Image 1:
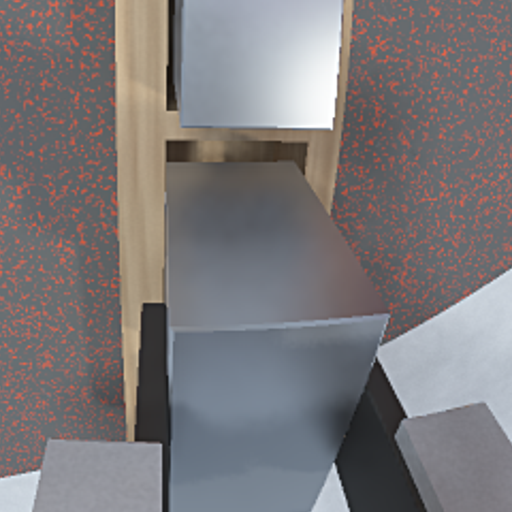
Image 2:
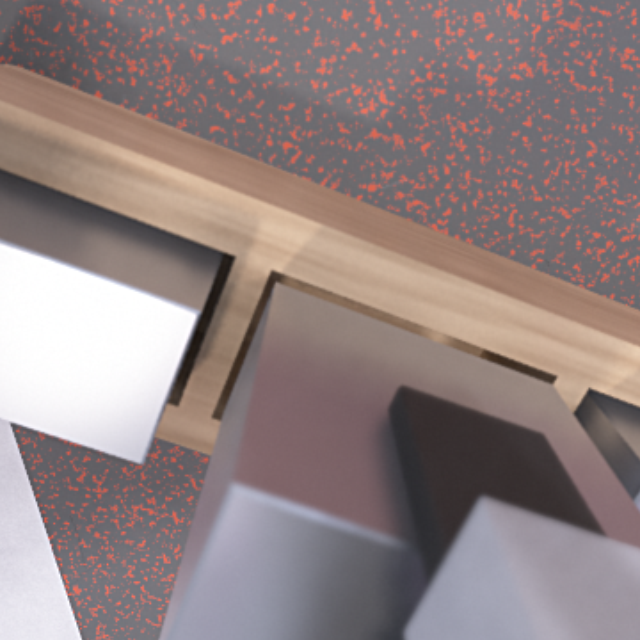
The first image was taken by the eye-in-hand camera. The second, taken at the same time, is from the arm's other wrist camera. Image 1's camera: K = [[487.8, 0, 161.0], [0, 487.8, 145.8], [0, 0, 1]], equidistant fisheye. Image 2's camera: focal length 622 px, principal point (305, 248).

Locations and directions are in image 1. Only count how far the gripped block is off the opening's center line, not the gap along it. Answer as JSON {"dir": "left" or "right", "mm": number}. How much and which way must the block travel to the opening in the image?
{"dir": "right", "mm": 2.3}
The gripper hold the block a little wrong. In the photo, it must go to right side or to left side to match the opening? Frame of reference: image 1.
Right side
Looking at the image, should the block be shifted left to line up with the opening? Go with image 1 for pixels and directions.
No
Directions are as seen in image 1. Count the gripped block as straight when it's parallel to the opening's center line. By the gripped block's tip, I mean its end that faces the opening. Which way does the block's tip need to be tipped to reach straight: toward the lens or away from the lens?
Away from the lens, by 2°.
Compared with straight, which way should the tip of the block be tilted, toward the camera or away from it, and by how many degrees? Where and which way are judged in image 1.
Away from the camera, 2°
